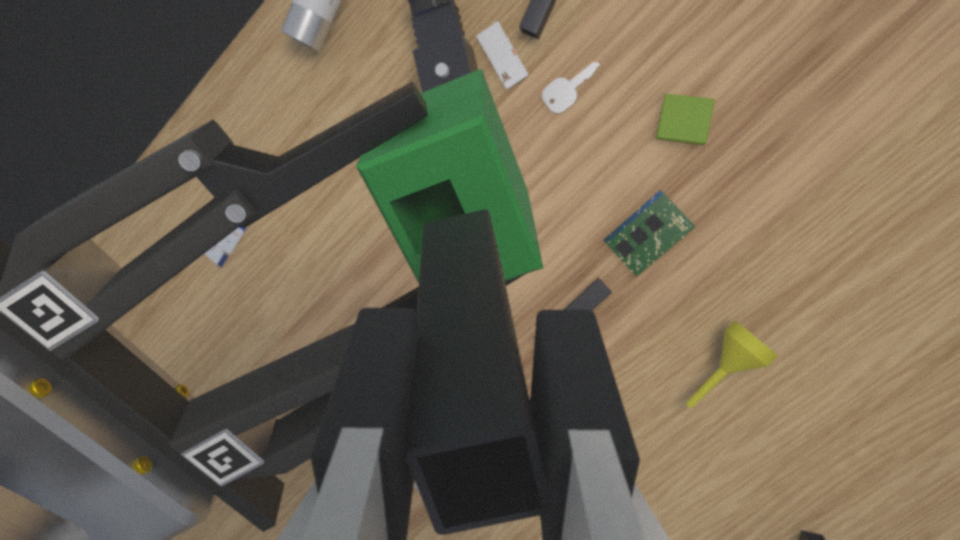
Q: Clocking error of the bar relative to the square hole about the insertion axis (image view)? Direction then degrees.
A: CW 9 deg
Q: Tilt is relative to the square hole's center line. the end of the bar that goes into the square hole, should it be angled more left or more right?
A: right
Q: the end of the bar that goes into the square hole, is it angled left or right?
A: left
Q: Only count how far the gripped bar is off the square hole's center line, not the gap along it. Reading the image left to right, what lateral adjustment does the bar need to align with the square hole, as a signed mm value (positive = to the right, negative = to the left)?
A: -8 mm
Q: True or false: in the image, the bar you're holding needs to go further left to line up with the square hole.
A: True
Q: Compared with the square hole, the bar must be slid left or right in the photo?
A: Left
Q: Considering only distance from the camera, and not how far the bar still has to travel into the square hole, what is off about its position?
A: It is too far from the camera
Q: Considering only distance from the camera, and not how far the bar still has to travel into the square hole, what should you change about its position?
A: Move it closer to the camera
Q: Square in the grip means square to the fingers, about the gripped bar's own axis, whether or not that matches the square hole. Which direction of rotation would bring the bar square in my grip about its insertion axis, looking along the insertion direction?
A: Clockwise
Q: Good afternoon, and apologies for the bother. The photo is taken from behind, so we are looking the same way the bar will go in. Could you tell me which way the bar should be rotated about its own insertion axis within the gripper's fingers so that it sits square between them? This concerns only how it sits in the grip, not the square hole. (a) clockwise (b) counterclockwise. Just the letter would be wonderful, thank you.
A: a
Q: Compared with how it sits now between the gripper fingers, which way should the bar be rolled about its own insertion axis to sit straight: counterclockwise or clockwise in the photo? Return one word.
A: clockwise
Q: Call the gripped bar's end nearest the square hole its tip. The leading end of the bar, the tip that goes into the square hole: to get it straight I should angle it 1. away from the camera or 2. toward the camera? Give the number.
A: 2
